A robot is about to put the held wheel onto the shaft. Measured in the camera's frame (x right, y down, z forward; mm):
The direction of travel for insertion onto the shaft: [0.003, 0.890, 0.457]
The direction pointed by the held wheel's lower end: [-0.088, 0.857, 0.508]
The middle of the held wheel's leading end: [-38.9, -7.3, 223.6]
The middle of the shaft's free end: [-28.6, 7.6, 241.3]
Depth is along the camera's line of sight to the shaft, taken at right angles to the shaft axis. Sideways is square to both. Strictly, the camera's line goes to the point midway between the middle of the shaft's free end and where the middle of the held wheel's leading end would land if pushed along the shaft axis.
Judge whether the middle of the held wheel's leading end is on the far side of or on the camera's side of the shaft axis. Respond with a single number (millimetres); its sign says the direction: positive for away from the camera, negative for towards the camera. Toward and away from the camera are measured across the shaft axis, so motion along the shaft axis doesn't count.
-7.2

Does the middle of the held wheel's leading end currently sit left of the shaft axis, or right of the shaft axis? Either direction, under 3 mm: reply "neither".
Left

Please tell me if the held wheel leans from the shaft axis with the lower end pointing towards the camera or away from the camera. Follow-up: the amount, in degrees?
Away, 4 degrees

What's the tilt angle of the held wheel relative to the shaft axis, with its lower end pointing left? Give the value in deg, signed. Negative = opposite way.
5
